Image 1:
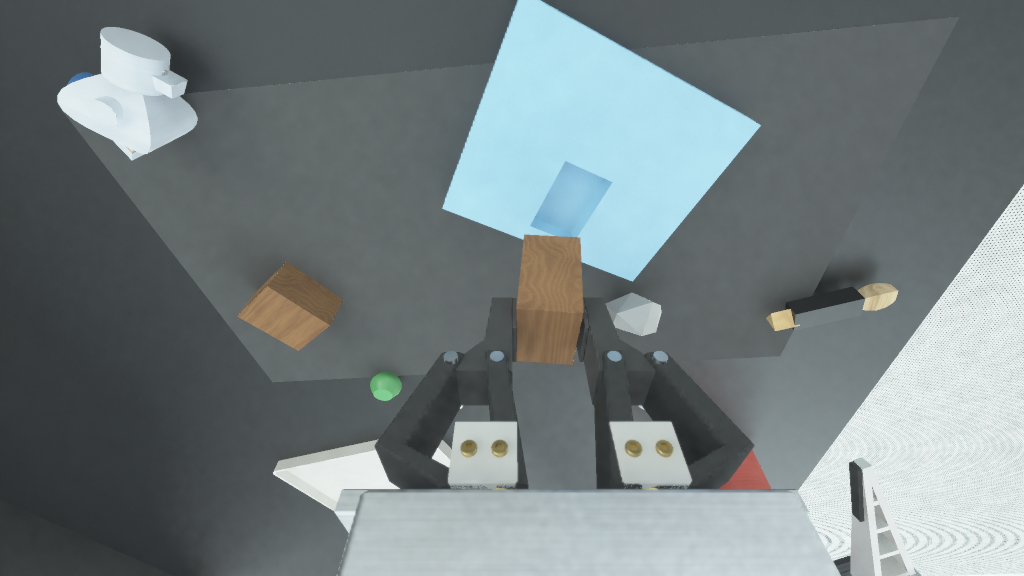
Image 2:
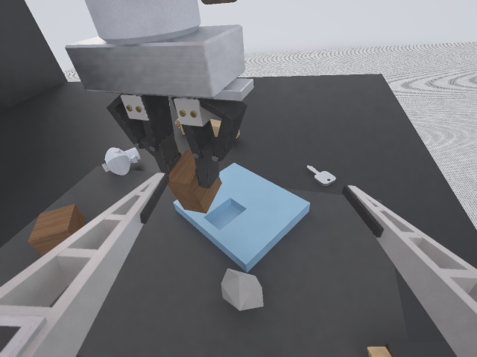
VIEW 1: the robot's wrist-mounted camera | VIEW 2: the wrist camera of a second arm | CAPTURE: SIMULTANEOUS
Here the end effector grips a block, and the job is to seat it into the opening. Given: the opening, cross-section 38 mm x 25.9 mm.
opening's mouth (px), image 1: (569, 205)
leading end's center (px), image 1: (549, 265)
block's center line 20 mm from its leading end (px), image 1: (548, 299)
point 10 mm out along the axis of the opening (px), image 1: (571, 214)
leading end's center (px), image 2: (203, 196)
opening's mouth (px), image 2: (225, 213)
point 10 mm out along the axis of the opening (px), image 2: (223, 206)
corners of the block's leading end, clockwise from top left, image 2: (201, 180), (222, 183), (206, 213), (184, 209)
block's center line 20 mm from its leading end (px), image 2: (196, 182)
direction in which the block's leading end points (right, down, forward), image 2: [0.23, 0.67, 0.71]
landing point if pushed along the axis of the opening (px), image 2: (209, 219)
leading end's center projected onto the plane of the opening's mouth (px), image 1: (545, 227)
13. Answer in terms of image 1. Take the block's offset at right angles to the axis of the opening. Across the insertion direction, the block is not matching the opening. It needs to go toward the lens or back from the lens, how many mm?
Toward the lens, 10.1 mm.
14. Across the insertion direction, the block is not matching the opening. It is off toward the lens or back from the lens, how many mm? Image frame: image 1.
Back from the lens, 10.1 mm.
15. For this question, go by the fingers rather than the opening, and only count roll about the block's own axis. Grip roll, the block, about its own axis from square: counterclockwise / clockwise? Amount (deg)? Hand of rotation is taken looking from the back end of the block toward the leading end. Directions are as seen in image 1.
0°
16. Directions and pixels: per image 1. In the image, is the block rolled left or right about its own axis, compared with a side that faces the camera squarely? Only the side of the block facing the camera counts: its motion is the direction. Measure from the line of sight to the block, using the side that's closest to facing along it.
right
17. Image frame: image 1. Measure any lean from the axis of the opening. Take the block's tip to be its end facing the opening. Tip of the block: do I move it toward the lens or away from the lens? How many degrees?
Away from the lens, 8°
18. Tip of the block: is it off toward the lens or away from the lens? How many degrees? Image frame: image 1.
Toward the lens, 8°
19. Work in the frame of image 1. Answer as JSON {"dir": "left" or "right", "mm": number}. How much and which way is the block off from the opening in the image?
{"dir": "left", "mm": 14.1}
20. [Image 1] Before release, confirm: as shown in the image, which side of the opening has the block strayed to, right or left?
Left
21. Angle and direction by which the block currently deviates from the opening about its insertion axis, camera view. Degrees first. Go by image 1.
24° counterclockwise
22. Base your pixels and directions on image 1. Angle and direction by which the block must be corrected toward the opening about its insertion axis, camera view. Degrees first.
24° clockwise
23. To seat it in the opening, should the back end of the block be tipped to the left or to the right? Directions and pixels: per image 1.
right
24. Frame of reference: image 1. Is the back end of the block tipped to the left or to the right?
left
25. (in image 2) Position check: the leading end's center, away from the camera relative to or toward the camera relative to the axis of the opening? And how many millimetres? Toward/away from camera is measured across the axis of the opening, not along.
3.9 mm toward
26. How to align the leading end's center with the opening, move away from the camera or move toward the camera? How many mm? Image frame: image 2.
3.9 mm away
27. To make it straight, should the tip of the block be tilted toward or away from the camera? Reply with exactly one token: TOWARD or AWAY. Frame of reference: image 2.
TOWARD
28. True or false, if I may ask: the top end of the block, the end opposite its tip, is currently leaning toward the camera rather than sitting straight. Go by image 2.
True
